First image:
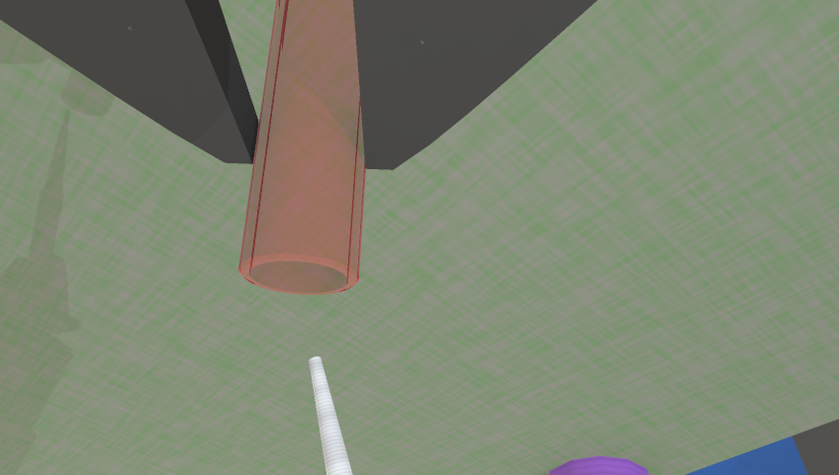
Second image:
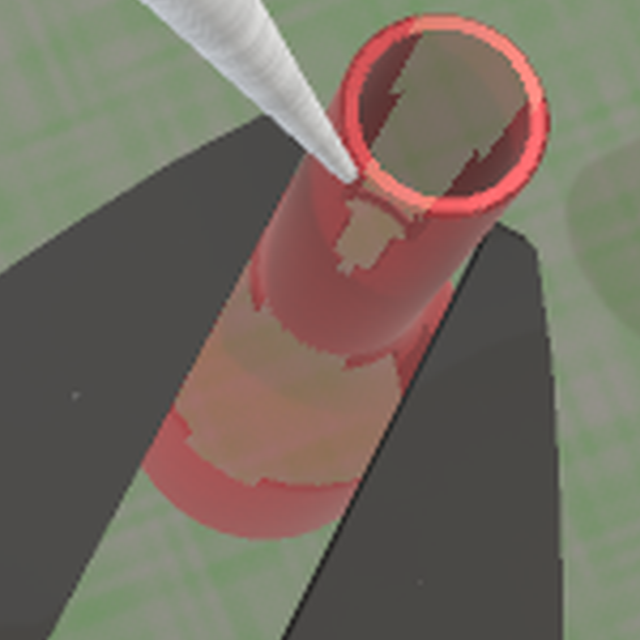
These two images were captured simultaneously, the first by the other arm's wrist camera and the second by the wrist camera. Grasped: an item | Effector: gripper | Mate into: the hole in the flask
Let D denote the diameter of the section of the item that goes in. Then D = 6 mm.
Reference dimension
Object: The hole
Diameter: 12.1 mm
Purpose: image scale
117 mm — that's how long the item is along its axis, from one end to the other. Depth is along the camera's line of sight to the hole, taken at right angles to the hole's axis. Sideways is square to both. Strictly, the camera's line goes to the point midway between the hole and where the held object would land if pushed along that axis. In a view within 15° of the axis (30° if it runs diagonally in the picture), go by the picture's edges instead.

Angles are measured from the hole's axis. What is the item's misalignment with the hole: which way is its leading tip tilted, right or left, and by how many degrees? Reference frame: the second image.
Right, 16 degrees
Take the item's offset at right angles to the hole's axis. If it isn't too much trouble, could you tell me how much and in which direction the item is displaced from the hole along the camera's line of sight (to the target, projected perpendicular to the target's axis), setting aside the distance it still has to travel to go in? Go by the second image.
10.9 mm toward the camera
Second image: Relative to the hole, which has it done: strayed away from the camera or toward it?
toward
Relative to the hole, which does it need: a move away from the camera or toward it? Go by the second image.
away
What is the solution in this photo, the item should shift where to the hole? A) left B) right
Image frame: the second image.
B
